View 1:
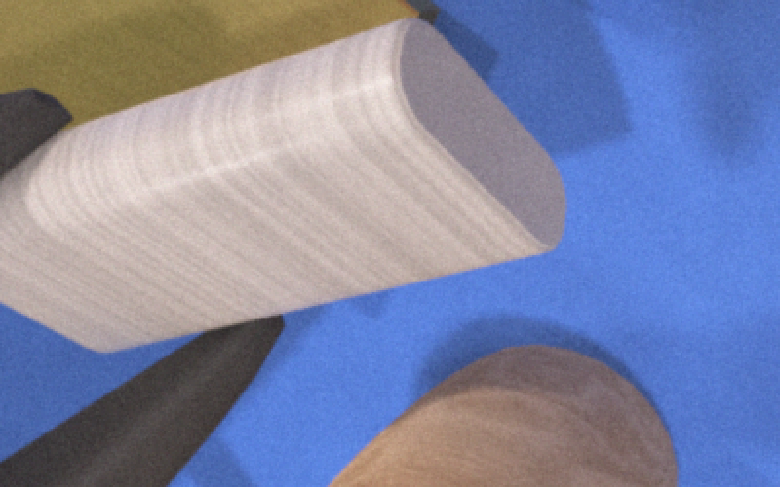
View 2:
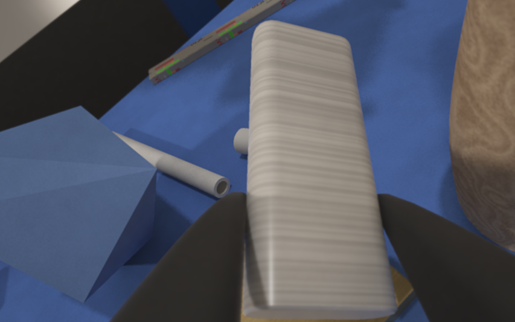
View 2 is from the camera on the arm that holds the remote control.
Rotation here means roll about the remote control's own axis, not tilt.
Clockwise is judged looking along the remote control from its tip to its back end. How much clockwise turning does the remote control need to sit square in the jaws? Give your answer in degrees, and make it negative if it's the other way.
12
